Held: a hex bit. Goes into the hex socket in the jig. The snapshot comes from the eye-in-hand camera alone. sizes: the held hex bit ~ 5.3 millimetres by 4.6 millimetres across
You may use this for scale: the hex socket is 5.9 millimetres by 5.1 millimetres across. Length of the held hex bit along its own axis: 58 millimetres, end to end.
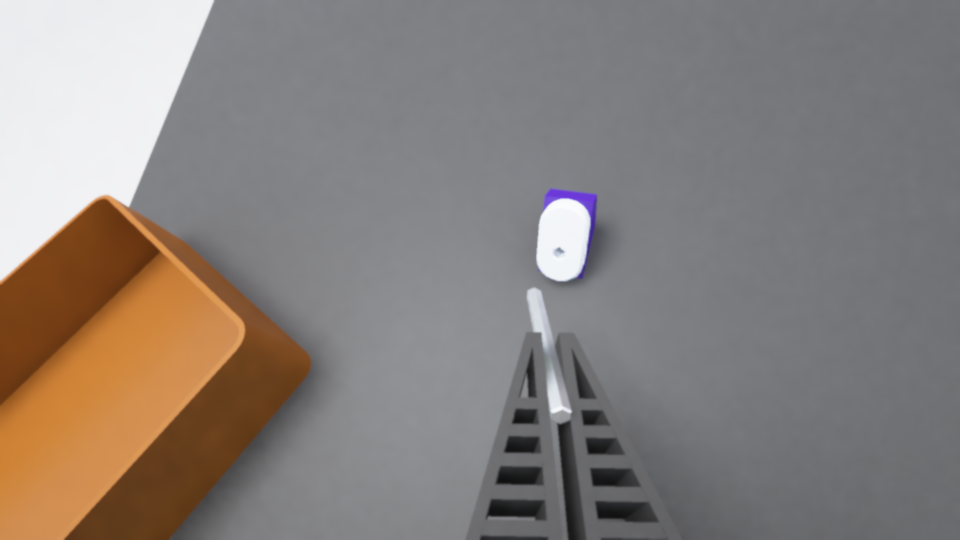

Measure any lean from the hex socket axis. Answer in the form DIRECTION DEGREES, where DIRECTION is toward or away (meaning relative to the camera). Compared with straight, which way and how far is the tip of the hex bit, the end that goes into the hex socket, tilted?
away 10

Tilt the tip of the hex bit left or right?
Right

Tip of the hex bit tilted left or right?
Left

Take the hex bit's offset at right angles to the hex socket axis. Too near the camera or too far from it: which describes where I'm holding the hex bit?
Too near the camera.

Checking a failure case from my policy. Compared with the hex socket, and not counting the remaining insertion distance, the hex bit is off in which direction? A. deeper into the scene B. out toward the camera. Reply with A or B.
B

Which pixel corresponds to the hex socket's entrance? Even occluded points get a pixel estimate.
(559, 253)

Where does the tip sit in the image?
(533, 293)

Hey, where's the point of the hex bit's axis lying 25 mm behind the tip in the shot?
(542, 334)

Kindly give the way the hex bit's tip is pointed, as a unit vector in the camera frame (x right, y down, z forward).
[0.01, -0.43, 0.90]

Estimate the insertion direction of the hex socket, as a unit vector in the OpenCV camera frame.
[0.36, -0.45, 0.82]

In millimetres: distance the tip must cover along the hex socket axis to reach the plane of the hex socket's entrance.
43.7 mm

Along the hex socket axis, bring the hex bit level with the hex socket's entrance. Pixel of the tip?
(559, 243)

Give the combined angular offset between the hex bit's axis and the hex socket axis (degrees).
21
